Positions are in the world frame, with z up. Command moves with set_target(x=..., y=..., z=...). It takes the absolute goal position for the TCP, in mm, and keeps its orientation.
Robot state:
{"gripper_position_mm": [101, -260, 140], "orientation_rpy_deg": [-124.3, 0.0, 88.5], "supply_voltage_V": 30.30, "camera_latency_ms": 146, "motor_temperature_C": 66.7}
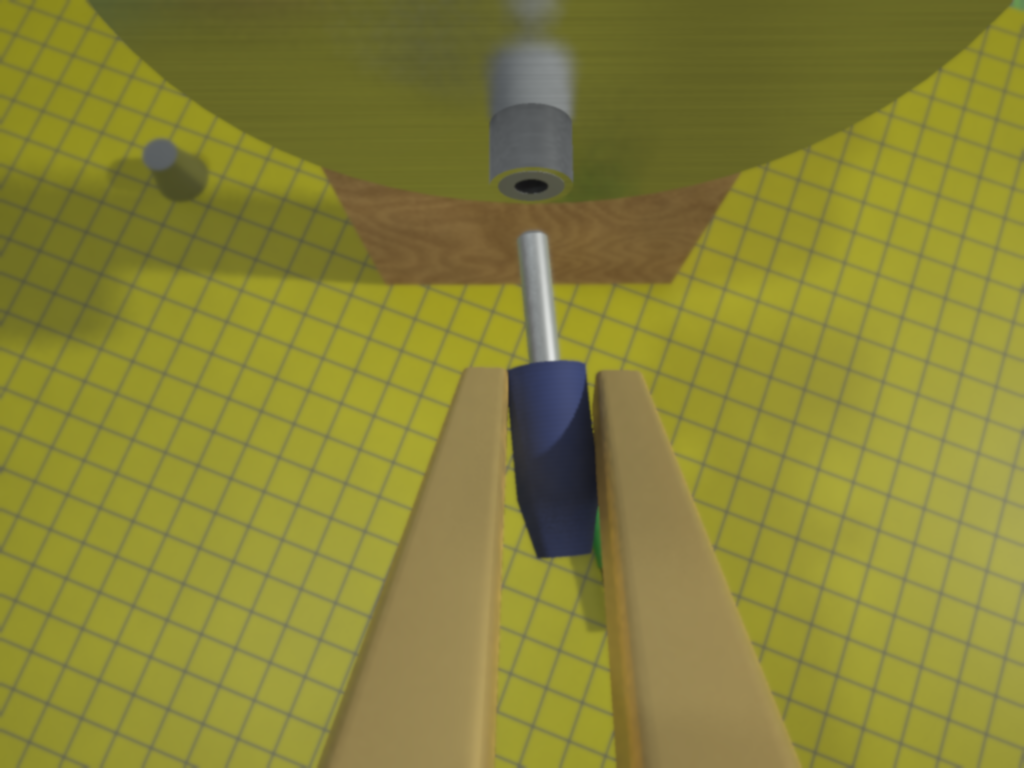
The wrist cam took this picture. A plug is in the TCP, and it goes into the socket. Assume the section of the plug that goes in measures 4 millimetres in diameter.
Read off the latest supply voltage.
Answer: 30.30 V

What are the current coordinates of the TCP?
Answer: [101, -260, 140]
